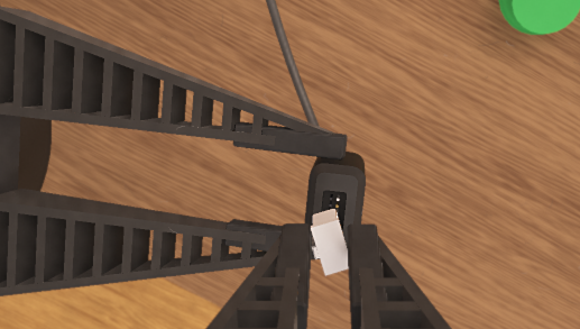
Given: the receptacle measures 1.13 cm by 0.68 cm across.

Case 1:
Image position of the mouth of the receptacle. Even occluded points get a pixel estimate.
(333, 210)
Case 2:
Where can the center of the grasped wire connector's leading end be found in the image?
(329, 230)
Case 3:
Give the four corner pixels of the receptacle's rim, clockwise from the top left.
(323, 189), (347, 192), (342, 231), (319, 228)
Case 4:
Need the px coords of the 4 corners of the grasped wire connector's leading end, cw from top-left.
(311, 214), (335, 207), (346, 245), (323, 252)
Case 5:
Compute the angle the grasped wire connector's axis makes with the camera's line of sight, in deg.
16°
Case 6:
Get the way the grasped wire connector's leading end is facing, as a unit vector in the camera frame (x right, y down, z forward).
[-0.04, -0.14, 0.99]
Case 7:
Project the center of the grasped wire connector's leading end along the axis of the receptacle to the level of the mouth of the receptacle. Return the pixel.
(331, 219)
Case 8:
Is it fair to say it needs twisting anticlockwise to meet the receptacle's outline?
No
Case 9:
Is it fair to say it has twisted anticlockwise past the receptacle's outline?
Yes
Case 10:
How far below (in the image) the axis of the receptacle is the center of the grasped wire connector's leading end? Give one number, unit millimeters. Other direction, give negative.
3
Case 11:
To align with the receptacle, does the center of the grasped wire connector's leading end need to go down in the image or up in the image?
up
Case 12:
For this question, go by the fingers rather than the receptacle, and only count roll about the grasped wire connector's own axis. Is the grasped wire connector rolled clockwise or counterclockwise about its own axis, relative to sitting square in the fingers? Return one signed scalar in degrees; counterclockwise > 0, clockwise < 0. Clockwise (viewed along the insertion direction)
17
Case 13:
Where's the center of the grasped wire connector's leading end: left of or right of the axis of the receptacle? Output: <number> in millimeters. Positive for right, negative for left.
-1
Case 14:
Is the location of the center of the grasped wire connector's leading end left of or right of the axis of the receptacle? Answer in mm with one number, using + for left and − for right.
1
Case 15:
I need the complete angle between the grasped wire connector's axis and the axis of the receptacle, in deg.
5°
